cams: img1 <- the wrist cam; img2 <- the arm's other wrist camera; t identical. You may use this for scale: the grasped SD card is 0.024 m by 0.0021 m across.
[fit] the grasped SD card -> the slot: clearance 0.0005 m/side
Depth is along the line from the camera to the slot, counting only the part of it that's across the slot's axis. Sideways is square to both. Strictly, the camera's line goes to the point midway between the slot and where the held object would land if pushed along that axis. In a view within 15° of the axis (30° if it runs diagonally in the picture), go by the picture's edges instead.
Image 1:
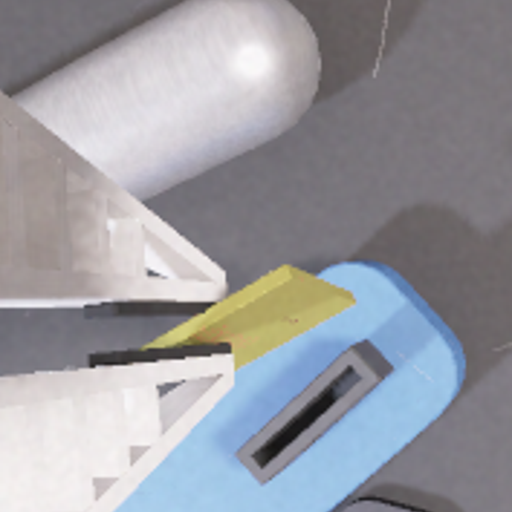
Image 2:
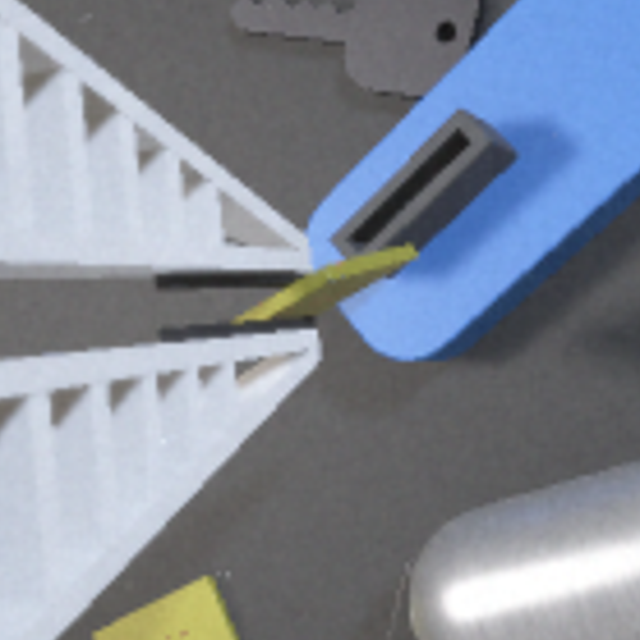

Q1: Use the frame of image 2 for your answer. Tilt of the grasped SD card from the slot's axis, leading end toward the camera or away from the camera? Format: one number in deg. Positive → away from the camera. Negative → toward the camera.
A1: +5.4
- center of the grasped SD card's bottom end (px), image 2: (348, 290)
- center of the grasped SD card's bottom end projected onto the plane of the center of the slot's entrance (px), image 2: (390, 295)

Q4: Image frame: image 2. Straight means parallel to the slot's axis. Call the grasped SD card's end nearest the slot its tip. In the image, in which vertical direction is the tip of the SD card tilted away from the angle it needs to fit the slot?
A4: Up

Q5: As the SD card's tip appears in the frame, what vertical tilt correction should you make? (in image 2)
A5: Tip tilted down
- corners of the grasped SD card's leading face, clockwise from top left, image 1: (225, 362), (352, 291), (358, 303), (231, 373)
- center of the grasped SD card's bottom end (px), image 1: (290, 333)
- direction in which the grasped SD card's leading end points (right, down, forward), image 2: [0.48, -0.14, 0.86]
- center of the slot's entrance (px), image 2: (407, 192)
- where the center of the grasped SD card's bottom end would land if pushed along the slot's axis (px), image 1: (316, 324)
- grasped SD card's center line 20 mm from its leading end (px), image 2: (291, 307)
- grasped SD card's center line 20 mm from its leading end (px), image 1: (245, 322)
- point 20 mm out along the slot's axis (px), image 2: (353, 174)
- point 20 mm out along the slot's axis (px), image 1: (271, 439)

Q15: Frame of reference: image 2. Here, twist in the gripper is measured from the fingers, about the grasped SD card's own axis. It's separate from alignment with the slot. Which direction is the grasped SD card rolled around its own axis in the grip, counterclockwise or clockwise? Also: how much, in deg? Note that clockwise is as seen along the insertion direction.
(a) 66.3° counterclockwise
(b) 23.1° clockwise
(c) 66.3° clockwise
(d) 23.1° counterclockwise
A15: d

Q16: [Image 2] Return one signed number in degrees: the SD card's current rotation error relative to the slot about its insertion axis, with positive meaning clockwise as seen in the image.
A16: 14.1

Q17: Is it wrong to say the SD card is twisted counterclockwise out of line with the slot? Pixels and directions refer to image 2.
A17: Yes
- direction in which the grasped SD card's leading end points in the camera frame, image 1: [0.47, 0.07, 0.88]
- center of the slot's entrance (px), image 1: (305, 418)

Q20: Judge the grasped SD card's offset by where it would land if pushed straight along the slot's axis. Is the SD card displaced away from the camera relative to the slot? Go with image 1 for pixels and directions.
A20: No

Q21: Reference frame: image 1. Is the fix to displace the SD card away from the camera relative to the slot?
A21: Yes
